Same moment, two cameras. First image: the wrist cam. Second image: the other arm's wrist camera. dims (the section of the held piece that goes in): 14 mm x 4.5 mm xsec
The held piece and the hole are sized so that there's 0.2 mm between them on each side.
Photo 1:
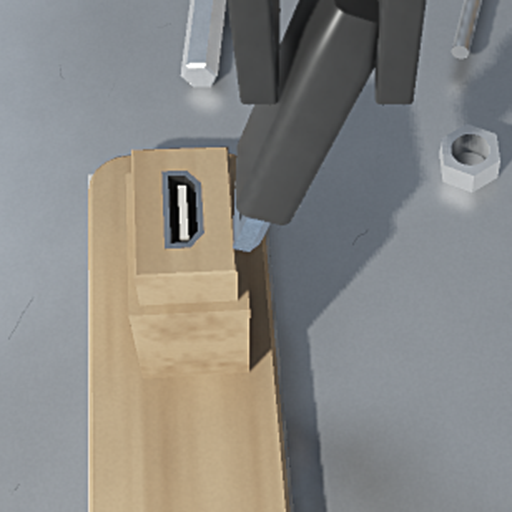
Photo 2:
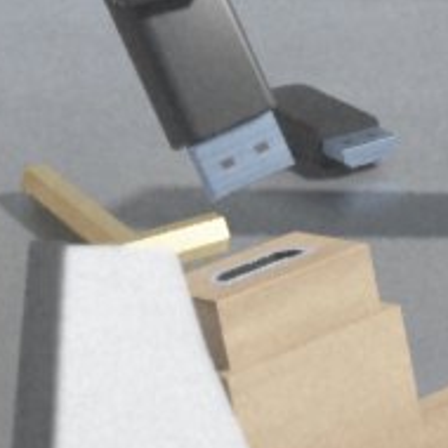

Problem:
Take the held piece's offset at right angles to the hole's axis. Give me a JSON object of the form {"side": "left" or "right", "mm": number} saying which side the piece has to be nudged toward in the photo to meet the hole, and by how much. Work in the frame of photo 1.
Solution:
{"side": "left", "mm": 10.8}

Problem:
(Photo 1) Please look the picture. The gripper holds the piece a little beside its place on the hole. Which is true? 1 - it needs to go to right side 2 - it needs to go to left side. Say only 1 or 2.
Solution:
2

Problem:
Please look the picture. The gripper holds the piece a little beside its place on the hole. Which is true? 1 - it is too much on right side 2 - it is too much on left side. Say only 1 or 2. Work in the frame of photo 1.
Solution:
1

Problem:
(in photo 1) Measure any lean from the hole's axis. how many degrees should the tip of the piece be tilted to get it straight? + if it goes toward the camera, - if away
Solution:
-5°

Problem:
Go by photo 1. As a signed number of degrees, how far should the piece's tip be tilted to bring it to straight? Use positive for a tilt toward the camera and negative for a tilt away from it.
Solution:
-5°

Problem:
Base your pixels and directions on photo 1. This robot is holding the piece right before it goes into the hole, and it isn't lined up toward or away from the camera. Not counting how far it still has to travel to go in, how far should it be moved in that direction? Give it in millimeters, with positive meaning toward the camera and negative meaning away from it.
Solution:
-8.5 mm

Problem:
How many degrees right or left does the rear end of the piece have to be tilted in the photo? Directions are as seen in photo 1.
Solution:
17° left.

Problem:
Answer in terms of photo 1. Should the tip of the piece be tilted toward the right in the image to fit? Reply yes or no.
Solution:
yes

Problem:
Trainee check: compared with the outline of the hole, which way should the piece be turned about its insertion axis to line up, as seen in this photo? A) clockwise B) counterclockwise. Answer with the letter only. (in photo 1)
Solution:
B

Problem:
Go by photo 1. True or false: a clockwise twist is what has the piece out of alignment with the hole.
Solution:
True

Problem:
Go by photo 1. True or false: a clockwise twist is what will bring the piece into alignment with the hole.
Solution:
False
